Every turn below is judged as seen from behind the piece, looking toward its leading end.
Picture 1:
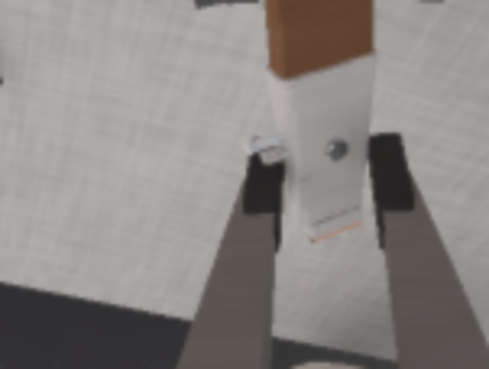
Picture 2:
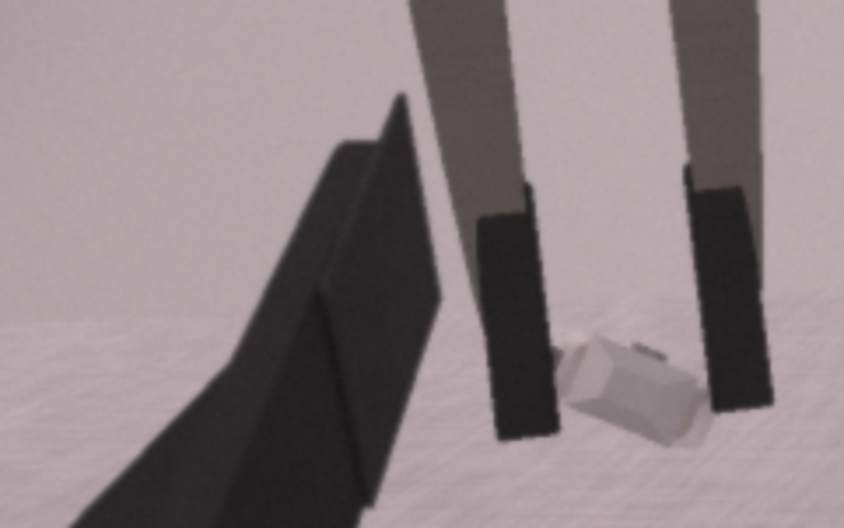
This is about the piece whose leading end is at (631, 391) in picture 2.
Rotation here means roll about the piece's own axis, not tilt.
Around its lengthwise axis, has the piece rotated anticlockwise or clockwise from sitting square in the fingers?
Anticlockwise
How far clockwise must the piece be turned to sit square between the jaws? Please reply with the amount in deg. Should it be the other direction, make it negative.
30
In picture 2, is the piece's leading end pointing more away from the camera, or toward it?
Toward
